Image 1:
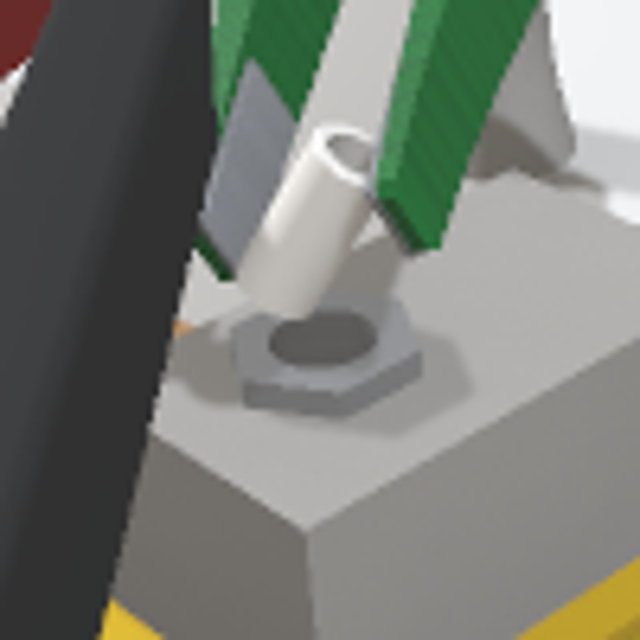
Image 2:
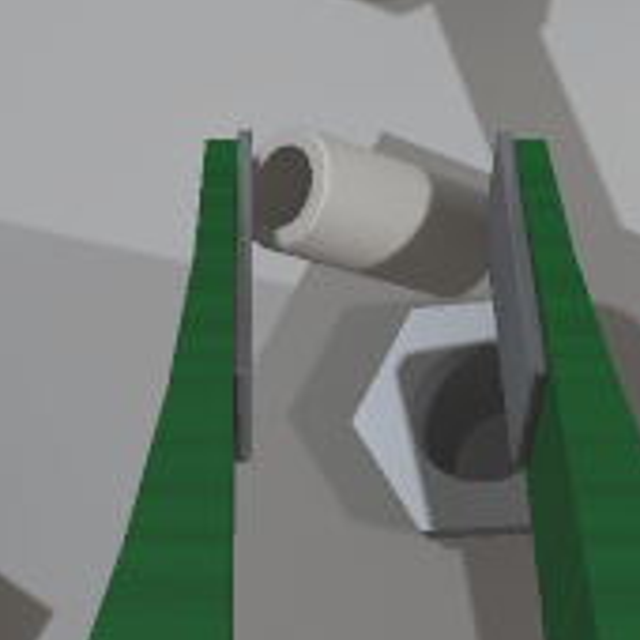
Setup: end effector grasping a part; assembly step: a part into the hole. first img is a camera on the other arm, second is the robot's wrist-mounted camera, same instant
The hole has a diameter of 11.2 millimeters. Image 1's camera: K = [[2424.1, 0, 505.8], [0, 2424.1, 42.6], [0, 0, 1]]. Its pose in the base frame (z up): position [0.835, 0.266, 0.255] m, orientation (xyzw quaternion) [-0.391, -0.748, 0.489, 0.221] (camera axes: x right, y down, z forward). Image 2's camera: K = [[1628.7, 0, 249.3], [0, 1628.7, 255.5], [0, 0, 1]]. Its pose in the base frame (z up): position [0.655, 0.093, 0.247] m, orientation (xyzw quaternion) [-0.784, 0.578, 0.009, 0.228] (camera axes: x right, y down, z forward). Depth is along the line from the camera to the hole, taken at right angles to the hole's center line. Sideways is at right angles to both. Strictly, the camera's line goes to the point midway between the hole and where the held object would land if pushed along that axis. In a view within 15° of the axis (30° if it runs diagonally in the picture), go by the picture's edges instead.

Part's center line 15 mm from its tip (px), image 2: [309, 195]
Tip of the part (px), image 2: [453, 241]

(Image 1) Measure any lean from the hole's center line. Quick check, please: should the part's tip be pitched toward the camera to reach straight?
Yes

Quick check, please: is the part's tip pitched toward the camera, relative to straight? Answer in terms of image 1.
No
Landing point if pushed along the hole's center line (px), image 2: [478, 293]
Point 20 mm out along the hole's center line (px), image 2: [437, 334]
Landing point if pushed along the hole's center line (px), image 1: [287, 391]
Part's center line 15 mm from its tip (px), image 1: [343, 173]
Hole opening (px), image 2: [482, 412]
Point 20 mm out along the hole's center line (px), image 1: [306, 164]

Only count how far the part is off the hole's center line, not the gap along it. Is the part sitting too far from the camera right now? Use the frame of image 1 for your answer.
No

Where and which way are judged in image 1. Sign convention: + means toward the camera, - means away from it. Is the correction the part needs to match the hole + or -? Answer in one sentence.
The correction is -.
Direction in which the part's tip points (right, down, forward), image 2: [0.74, 0.20, 0.65]

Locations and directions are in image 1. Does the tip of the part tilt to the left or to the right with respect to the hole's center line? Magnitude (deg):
Left, 30°
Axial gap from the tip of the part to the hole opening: 11.8 mm
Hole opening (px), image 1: [323, 338]
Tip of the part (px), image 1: [275, 287]

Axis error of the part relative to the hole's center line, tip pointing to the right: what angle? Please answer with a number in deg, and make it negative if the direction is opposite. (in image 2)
30
